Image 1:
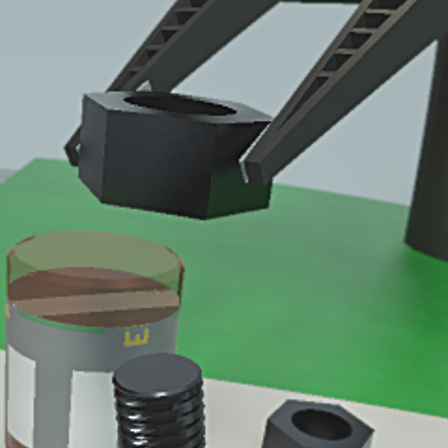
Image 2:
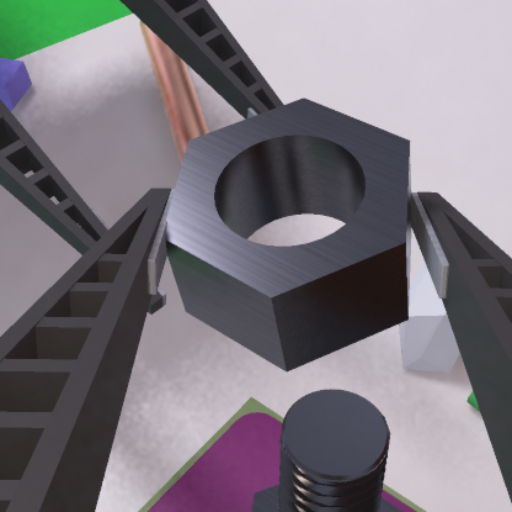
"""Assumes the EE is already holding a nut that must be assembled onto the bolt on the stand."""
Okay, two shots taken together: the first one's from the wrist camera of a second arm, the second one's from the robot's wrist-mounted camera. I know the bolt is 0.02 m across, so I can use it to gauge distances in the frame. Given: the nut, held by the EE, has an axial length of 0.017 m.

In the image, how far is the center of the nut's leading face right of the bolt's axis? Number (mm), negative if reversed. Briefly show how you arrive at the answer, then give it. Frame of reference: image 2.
Leading end at (302, 265), bolt at (335, 430)
Gap along the axis ≈ 40.5 mm
Pushed straight on, it lands at (294, 430)
Its miss has a component of 40.8 px left
Scale that way ≈ 5.64 px/mm
Offset = 40.8 / 5.64 = 7.2 mm
Final answer: -7.2
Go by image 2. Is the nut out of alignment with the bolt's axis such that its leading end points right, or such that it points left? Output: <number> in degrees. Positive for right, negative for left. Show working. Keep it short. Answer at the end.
Leading end at (302, 265)
10 mm back along its center line: (294, 221)
If it were straight, that would be at (304, 215)
The difference has a component of 8.8 px left
At about 7.04 px/mm, that's 8.8 / 7.04 = 1.2 mm
Its tail end leans asin(1.2 / 10) = 7° that way, so its leading end points right
Final answer: 7
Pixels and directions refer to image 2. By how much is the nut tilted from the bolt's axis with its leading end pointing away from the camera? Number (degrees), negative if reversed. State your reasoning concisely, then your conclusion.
If it were straight, the nut would be seen about 46° from end-on
It's seen about 39° from end-on
Its tail end leans 46 - 39 = 7° toward the camera, so its leading end points away from the camera
Final answer: 7
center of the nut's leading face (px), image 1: (171, 192)
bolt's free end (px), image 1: (156, 372)
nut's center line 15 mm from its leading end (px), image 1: (179, 115)
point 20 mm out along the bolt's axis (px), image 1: (149, 285)
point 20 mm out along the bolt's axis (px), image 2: (342, 356)
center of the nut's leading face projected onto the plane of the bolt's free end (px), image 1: (185, 379)
